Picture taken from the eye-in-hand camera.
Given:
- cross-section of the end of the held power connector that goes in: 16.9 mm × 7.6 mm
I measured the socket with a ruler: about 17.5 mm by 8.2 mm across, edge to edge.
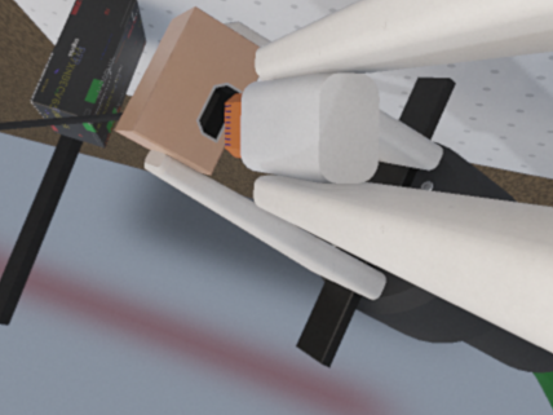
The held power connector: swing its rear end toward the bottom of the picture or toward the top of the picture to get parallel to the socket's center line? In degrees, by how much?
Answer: 0 degrees

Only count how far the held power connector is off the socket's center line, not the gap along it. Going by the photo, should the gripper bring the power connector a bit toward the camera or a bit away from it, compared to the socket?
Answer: A bit away from the camera, 7 mm.

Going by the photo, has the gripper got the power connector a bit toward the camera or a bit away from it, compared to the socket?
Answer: A bit toward the camera, 7 mm.

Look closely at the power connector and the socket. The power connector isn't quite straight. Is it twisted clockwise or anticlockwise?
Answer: anticlockwise

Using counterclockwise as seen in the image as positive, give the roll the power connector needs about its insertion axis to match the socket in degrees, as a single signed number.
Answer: -28
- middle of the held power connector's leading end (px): [237, 125]
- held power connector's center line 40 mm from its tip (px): [323, 127]
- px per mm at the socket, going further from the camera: 2.9
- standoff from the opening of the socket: 29 mm
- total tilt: 0 degrees
